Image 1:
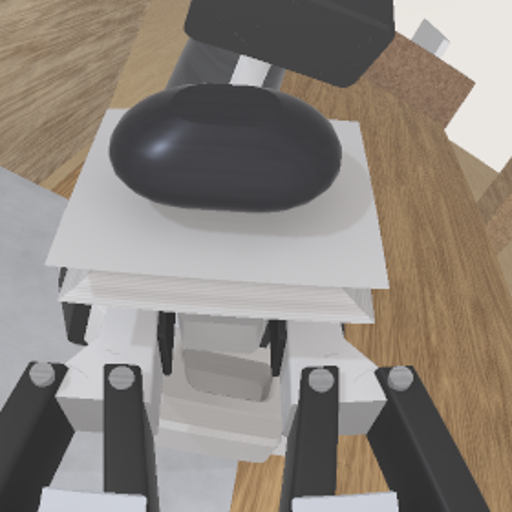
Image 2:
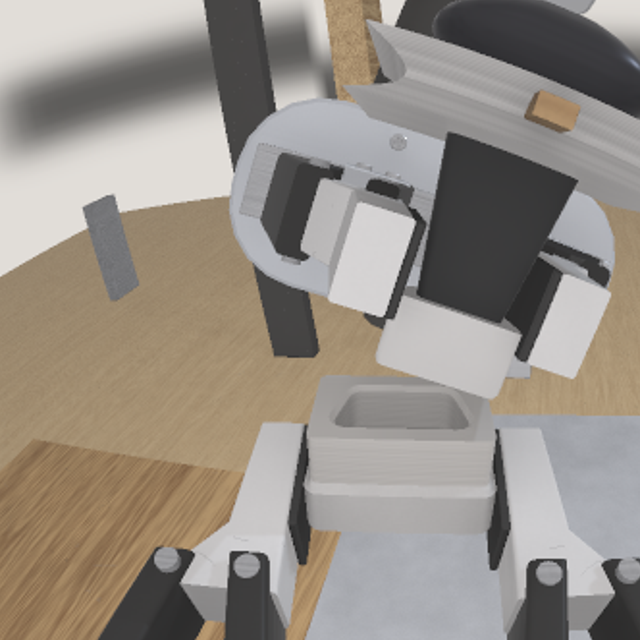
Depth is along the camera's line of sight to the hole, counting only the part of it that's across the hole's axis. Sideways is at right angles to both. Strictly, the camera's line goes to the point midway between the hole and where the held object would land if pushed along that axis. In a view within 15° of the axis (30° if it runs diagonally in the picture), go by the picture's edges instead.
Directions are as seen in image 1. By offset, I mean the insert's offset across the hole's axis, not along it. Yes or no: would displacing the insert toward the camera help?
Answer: Yes

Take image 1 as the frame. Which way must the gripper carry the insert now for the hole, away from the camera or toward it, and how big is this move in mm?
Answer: Toward the camera, 1 mm.

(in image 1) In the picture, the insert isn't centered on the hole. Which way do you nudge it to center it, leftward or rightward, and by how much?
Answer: Rightward, 7 mm

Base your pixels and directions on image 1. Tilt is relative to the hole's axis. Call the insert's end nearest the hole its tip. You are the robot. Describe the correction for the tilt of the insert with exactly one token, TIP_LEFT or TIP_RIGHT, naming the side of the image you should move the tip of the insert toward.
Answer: TIP_LEFT

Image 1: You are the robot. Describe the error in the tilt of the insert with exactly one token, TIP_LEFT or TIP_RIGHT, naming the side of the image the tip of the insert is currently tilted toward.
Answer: TIP_RIGHT

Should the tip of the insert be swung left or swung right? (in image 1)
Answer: It should be swung left.

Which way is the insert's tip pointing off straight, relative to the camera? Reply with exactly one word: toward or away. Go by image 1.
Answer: away
